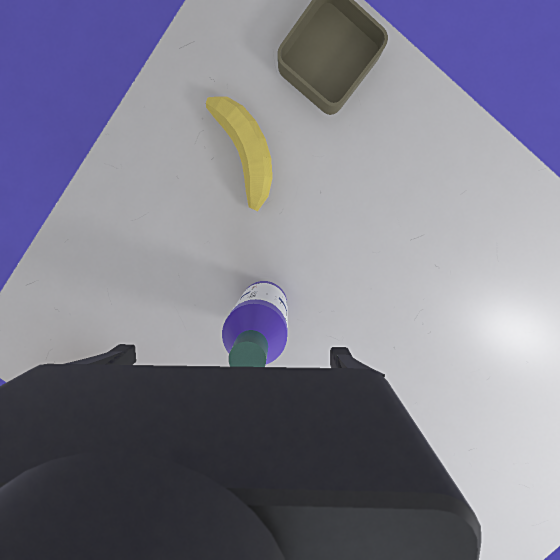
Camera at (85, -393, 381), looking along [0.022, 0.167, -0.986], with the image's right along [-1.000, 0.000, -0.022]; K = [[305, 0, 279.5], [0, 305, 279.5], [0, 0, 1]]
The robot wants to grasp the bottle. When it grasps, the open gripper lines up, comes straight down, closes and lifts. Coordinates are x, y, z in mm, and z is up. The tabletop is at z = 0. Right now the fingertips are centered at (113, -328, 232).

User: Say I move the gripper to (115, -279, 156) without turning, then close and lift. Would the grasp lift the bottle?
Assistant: No

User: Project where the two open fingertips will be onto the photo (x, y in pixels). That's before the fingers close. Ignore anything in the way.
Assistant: (184, 373) and (312, 375)

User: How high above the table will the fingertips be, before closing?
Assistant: 156 mm
